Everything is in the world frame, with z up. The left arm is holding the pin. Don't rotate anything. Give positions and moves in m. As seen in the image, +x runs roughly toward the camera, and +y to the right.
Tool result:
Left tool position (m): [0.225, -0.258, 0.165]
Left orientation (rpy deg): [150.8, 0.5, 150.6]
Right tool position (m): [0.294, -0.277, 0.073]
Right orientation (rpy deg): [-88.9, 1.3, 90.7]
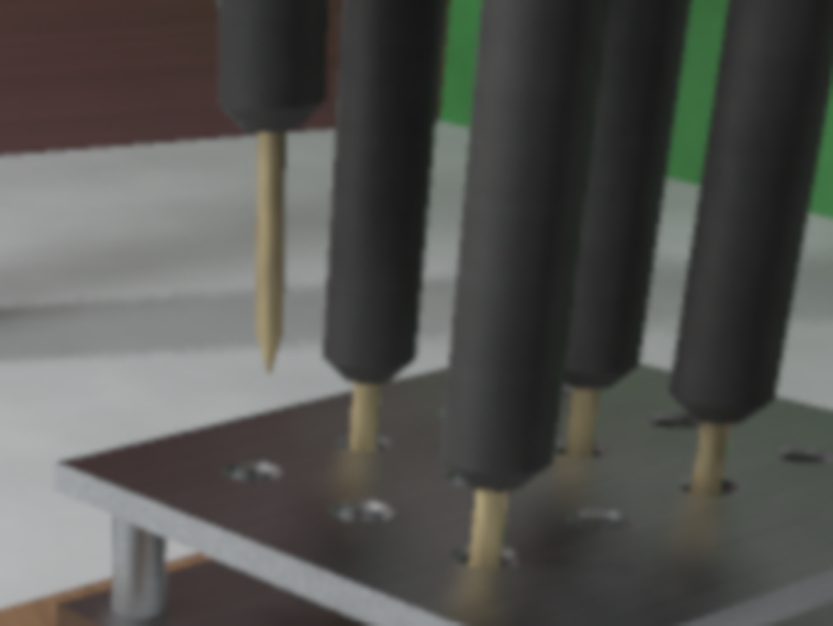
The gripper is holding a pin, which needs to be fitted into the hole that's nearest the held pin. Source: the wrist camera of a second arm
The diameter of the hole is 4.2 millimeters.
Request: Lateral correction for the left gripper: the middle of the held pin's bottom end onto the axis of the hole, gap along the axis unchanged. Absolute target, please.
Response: [0.222, -0.259, 0.165]

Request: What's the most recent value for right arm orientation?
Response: [-88.9, 1.3, 90.7]
